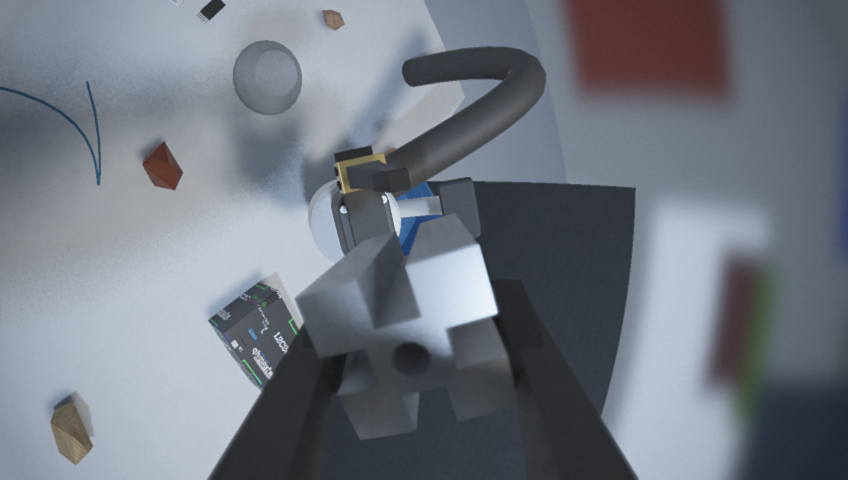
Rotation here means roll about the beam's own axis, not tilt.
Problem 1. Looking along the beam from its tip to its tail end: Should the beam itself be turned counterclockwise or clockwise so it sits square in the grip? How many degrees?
Counterclockwise, 17°

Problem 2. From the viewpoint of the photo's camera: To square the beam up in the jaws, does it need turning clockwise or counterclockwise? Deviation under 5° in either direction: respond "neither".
Clockwise

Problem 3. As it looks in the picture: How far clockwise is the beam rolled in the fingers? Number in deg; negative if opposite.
-17

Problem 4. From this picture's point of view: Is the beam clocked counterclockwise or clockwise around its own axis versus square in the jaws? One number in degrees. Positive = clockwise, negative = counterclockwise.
-17
